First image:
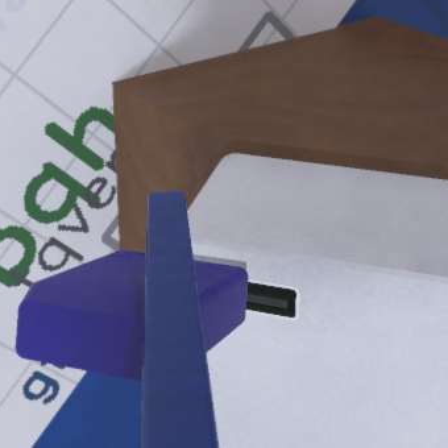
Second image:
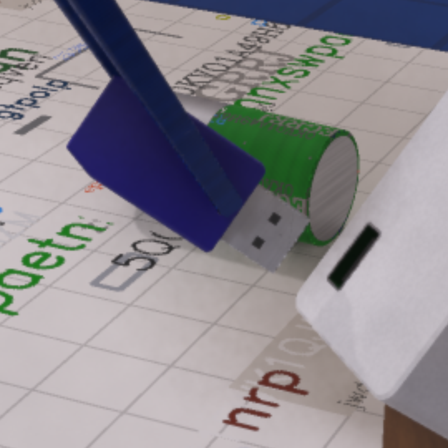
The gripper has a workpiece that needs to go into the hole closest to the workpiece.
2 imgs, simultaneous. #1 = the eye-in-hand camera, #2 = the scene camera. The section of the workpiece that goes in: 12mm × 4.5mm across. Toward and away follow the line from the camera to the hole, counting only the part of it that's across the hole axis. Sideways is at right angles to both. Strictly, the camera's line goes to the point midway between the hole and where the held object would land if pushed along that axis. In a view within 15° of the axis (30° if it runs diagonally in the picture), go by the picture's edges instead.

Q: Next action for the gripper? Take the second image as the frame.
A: Tilt the workpiece's tail end 21° toward the camera, pivoting on its tip. Shift the workpiece 4.5 mm up in the image and 8.5 mm toward the camera. Then slide it straight in.

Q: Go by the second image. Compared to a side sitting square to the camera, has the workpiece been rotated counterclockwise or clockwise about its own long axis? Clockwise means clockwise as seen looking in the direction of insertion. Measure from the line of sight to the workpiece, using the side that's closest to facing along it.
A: clockwise
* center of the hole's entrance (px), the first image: (255, 297)
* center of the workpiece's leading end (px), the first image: (205, 271)
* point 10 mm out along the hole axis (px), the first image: (238, 334)
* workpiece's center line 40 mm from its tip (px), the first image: (94, 333)
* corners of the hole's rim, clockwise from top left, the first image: (215, 276), (296, 289), (295, 318), (215, 303)
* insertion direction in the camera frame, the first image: [0.34, -0.35, 0.87]
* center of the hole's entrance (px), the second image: (353, 256)
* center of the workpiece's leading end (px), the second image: (290, 245)
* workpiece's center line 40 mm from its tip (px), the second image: (105, 121)
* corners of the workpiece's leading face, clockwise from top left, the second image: (307, 216), (310, 221), (273, 274), (270, 269)
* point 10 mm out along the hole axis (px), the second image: (315, 231)
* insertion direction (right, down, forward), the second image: [0.66, 0.41, 0.62]
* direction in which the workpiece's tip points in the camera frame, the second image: [0.79, 0.53, 0.30]
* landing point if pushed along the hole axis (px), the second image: (318, 262)
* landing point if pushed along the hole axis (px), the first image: (219, 246)
